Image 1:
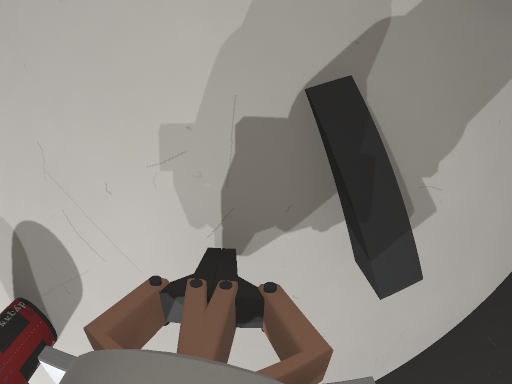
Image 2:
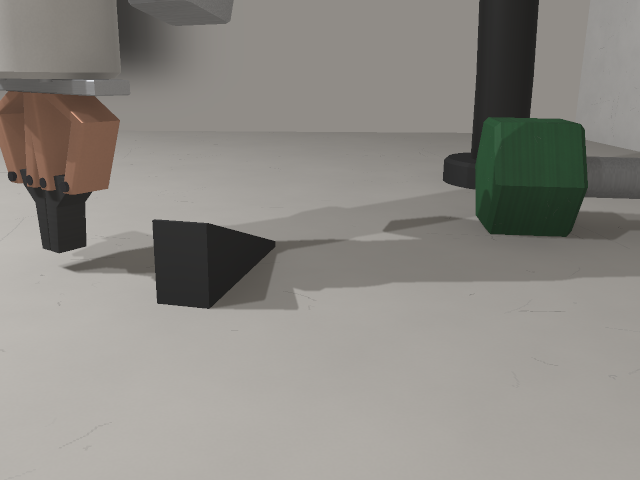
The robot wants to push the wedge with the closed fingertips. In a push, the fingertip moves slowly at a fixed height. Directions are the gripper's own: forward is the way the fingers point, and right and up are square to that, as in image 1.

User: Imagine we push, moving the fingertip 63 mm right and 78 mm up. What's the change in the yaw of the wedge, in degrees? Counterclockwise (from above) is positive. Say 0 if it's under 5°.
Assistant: -29
